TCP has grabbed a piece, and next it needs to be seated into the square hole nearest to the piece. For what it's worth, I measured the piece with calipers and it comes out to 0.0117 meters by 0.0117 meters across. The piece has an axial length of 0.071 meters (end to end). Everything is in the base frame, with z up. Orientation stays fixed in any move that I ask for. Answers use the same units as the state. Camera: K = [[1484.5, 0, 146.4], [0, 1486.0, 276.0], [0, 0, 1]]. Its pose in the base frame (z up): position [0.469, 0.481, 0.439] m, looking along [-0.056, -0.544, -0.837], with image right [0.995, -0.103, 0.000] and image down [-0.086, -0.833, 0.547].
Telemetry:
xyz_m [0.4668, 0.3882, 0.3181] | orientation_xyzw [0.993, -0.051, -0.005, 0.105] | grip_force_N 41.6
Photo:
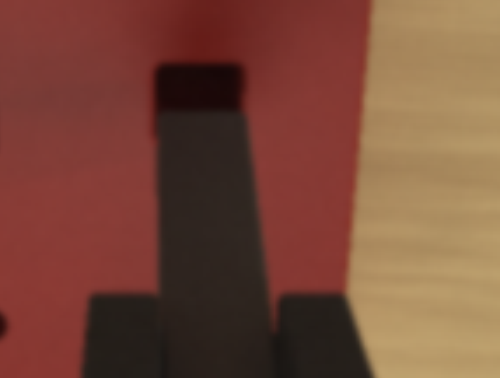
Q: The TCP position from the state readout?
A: [0.4668, 0.3882, 0.3181]
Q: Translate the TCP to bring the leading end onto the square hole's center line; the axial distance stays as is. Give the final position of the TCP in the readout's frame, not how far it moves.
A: [0.4667, 0.3882, 0.3181]
